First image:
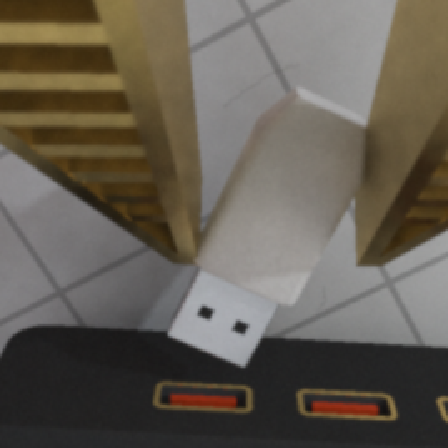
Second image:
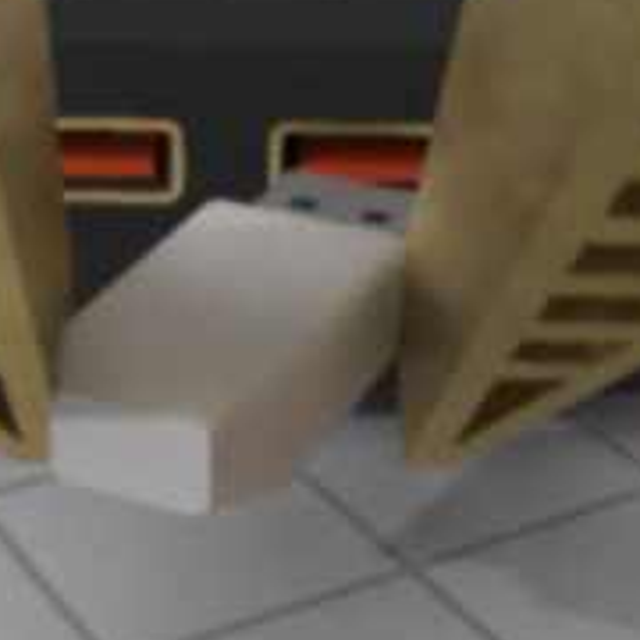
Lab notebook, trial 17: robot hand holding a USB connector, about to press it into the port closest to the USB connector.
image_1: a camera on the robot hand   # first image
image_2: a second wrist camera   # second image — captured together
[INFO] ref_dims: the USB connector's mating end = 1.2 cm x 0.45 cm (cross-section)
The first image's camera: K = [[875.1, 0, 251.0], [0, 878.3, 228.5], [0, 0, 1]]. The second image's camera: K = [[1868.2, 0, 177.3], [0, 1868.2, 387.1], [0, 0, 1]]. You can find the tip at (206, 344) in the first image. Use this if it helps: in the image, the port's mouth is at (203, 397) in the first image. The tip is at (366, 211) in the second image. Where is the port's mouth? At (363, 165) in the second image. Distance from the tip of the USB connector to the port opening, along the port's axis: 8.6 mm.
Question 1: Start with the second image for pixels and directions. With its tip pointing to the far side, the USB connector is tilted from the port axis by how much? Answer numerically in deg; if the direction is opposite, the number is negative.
2.8
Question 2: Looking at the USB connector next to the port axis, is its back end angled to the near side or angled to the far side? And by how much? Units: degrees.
near side, 2.8°
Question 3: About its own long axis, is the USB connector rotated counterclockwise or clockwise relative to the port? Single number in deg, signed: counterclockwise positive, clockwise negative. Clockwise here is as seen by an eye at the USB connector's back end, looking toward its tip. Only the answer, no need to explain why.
-0.9
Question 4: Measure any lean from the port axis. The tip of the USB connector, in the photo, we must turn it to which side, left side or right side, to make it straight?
left
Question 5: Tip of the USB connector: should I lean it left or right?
Left.
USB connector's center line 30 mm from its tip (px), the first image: (303, 161)
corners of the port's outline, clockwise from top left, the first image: (161, 384), (247, 389), (247, 409), (158, 404)
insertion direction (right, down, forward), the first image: [-0.07, 0.92, 0.37]
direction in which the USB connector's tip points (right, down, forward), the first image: [-0.43, 0.83, 0.34]
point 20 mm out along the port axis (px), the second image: (370, 279)
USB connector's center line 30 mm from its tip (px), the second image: (189, 391)
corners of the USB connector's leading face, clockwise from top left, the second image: (290, 167), (448, 197), (443, 255), (287, 224)
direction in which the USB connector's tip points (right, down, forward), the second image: [0.43, -0.43, 0.80]
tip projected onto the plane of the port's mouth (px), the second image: (363, 165)
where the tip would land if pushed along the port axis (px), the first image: (203, 397)
